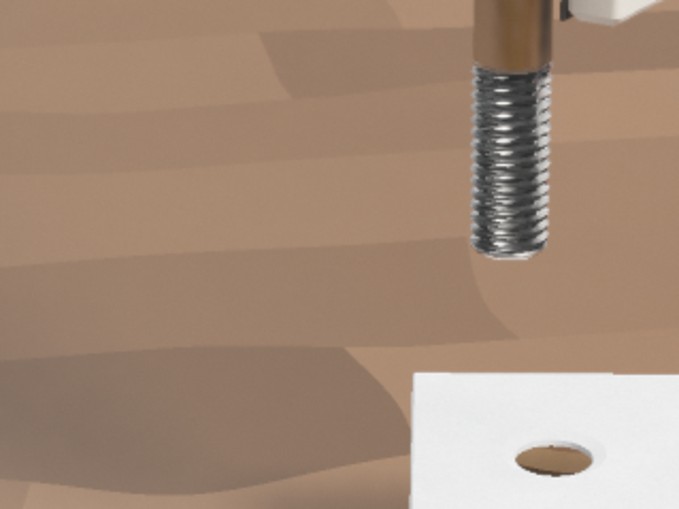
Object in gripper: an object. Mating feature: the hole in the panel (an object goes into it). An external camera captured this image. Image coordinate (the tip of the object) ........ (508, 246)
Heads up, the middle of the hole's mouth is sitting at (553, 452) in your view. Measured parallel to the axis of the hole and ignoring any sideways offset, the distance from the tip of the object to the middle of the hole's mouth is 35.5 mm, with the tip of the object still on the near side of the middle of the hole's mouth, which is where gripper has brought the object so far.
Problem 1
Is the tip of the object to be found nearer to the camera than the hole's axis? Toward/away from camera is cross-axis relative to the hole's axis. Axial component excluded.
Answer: yes
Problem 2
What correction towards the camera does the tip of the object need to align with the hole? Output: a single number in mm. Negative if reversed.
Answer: -1.9
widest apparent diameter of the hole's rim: 80 px
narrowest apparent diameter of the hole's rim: 36 px
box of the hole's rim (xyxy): [514, 434, 593, 470]
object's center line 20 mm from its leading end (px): (511, 121)
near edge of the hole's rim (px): (553, 470)
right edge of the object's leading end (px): (546, 247)
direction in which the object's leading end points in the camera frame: [0.00, 0.93, 0.36]
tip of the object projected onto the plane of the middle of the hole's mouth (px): (504, 456)
